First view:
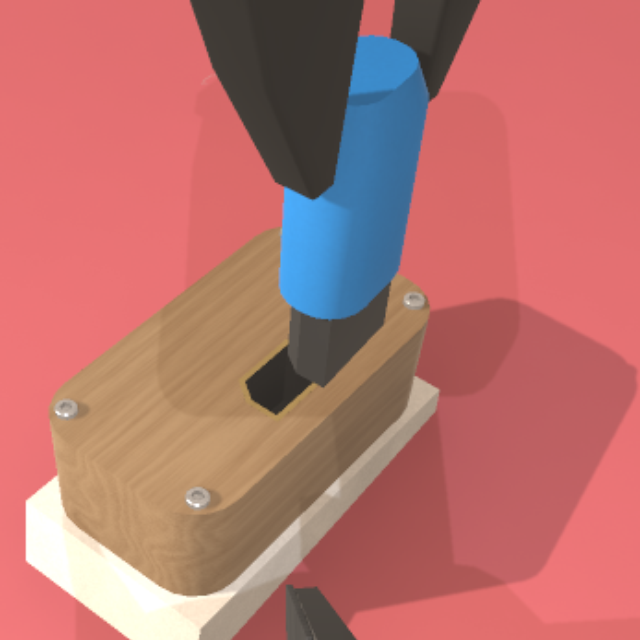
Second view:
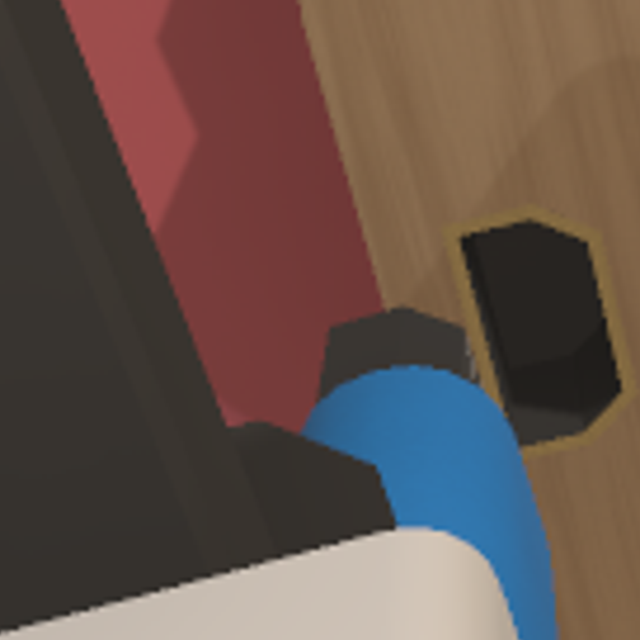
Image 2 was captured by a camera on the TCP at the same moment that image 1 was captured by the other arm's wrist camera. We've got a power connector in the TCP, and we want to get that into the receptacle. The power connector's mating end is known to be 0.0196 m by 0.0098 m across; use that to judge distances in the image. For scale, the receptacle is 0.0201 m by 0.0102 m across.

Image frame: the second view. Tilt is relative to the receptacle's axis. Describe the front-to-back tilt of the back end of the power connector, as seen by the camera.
Leaning toward the camera

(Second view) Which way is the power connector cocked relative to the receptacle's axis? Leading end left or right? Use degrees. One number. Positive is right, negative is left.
1

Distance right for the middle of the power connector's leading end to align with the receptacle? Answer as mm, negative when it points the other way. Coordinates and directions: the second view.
9.9

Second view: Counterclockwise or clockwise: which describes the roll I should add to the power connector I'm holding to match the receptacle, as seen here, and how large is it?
Clockwise, 2°.

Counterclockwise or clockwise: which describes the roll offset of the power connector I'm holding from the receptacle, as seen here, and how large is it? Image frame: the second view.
Counterclockwise, 2°.
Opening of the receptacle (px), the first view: (287, 374)
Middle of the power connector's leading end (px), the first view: (331, 344)
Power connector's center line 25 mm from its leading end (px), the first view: (344, 234)
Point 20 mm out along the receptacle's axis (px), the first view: (296, 295)
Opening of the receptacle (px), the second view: (546, 331)
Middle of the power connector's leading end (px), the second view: (428, 422)
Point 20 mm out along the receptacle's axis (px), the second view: (558, 439)
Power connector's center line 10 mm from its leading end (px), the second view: (426, 478)
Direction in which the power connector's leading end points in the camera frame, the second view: [0.02, -0.43, 0.90]
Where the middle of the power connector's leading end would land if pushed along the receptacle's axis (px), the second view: (429, 342)
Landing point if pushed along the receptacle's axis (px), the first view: (322, 402)
